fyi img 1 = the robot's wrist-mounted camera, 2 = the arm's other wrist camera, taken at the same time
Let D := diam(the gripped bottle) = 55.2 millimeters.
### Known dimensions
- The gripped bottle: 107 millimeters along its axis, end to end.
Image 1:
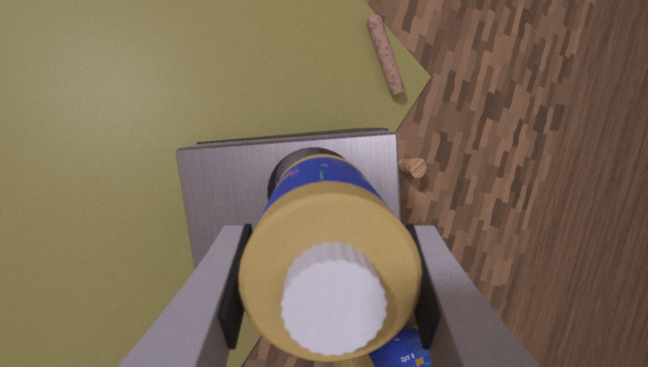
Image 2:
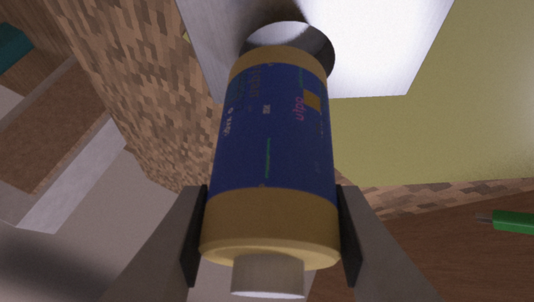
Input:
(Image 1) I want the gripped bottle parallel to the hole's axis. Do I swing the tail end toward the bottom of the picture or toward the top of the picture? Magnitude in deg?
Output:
up, 1 deg

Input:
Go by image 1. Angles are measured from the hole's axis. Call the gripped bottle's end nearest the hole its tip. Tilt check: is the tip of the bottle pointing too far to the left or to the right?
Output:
left

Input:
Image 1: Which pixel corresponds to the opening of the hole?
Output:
(314, 194)

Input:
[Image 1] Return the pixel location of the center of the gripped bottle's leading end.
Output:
(322, 201)

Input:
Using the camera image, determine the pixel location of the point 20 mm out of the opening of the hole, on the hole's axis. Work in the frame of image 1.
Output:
(312, 201)

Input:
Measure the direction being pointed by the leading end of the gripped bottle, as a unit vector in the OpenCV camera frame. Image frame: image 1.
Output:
[-0.05, -0.21, 0.98]

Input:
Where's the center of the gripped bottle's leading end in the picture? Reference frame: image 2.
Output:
(277, 83)

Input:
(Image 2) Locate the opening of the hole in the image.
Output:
(286, 64)

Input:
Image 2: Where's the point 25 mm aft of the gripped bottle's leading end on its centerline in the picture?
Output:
(275, 118)

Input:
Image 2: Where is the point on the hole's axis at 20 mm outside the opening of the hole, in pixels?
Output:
(287, 89)

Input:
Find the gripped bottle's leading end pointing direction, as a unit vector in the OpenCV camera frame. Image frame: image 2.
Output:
[0.05, -0.85, 0.52]

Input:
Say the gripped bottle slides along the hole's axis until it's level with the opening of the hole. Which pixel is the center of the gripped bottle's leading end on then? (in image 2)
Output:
(277, 63)

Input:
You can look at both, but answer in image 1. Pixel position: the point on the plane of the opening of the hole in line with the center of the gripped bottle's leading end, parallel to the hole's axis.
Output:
(323, 195)
